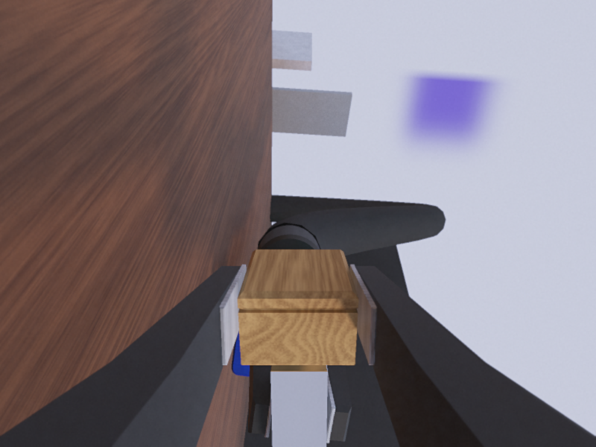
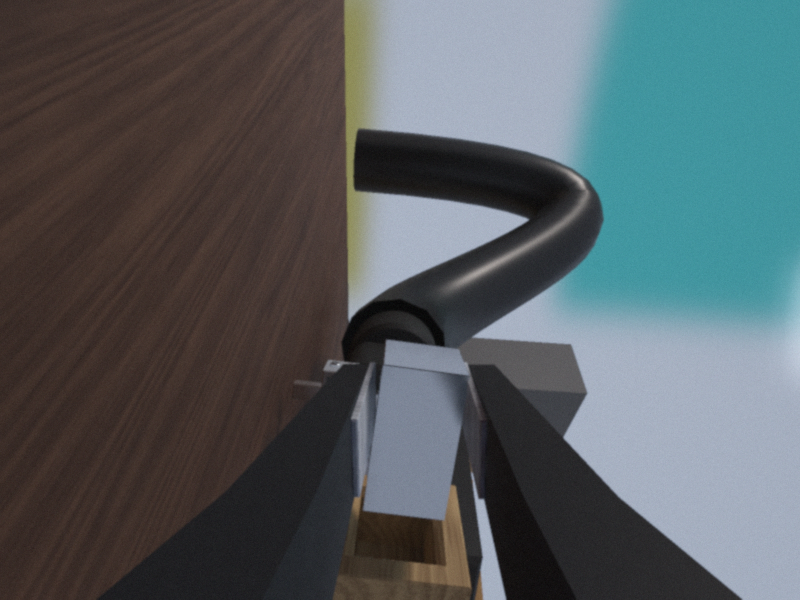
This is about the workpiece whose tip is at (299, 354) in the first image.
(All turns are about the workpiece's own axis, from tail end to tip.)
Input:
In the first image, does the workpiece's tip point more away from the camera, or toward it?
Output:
toward

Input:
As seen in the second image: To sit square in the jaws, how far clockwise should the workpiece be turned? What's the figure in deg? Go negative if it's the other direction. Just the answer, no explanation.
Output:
+2
